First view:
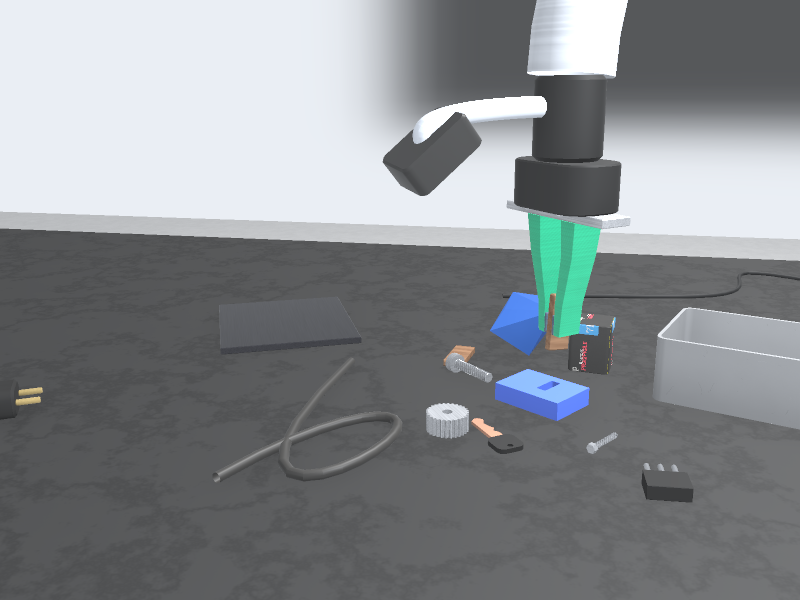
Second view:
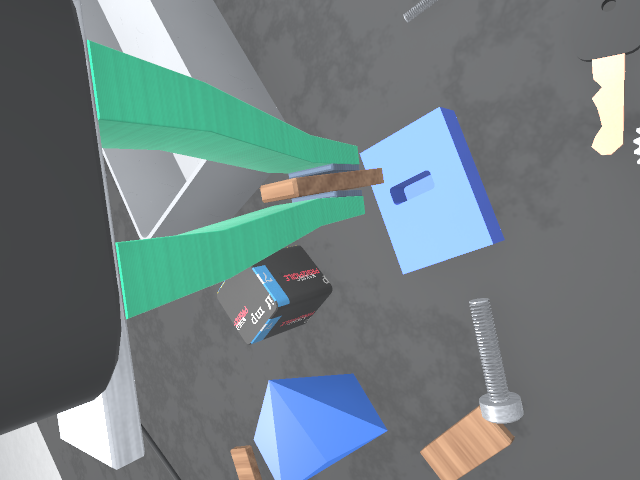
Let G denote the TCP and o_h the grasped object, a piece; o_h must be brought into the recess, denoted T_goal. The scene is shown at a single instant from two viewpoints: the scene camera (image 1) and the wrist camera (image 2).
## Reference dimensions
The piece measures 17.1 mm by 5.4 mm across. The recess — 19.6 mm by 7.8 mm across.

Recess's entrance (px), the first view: [548, 385]
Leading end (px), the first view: [556, 349]
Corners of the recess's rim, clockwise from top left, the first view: [536, 387], [551, 380], [560, 383], [545, 390]
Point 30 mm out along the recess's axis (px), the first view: [550, 346]
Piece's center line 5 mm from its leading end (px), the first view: [556, 342]
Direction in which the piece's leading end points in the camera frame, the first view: [-0.06, 0.99, 0.15]
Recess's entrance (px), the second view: [411, 188]
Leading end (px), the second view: [365, 178]
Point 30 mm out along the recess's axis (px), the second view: [370, 189]
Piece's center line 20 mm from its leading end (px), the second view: [326, 184]
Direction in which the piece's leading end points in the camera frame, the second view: [0.71, -0.18, 0.68]
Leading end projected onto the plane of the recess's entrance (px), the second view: [405, 178]
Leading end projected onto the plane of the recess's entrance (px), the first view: [554, 387]

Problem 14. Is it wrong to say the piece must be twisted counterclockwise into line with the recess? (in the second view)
No

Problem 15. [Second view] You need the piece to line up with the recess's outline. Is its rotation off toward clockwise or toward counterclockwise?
It's off toward clockwise.

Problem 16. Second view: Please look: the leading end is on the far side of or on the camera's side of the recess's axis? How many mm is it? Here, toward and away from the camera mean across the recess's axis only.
2.6 mm to the far side

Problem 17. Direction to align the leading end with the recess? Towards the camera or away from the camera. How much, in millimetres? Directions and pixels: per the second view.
2.6 mm towards

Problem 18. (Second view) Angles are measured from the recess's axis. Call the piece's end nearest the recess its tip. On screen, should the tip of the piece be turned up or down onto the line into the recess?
down

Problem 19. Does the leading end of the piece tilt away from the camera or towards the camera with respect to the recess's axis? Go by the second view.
Towards

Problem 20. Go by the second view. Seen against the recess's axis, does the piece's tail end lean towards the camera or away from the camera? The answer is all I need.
Away

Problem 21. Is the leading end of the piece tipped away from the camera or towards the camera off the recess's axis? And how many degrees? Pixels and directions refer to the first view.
7 degrees towards
